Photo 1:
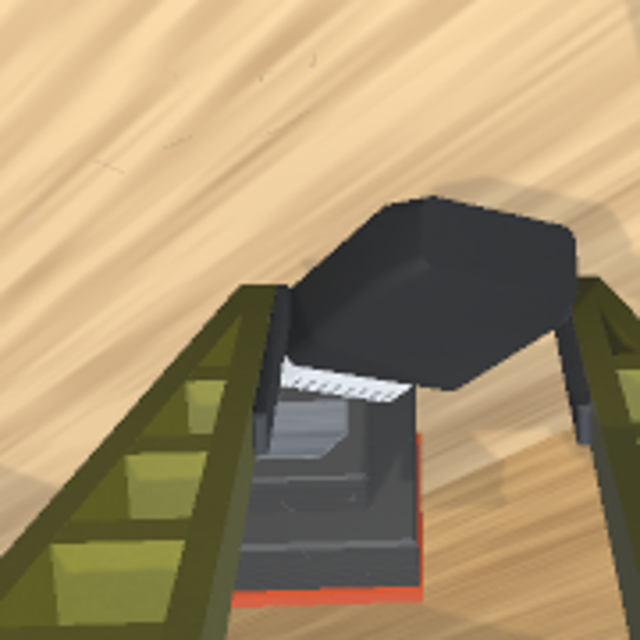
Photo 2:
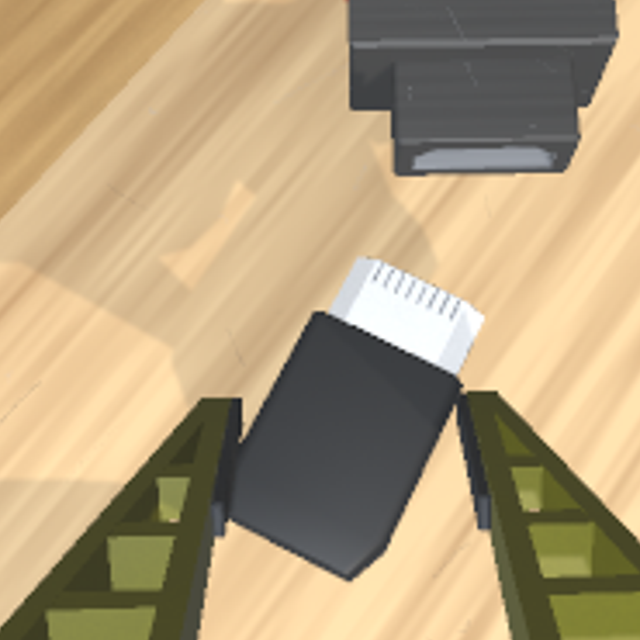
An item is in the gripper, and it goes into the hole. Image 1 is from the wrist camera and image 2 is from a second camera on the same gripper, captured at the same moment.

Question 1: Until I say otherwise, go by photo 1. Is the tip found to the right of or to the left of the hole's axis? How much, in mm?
right, 11.4 mm

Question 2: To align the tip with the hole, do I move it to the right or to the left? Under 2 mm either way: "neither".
left

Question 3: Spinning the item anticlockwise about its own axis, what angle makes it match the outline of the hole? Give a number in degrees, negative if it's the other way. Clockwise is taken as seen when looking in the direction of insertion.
0

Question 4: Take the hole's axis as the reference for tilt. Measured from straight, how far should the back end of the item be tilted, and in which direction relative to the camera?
10°, away from the camera

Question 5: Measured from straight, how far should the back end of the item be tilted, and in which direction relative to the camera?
10°, away from the camera

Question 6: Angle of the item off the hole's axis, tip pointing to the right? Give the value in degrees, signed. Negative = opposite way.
-27

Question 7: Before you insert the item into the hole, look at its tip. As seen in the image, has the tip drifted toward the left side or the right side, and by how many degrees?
The left side, 27 degrees
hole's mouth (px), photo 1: (266, 430)
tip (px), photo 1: (335, 368)
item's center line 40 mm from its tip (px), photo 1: (479, 262)
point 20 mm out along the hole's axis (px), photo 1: (252, 377)
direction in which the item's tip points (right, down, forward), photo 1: [-0.48, 0.48, 0.73]
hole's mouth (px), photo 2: (484, 158)
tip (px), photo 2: (420, 287)
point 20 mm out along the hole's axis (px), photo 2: (491, 272)
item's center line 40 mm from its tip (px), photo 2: (304, 514)
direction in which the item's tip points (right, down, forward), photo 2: [0.44, -0.81, 0.39]
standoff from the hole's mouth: 22.3 mm
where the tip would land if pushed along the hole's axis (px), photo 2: (415, 159)
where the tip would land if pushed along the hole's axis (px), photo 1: (344, 428)
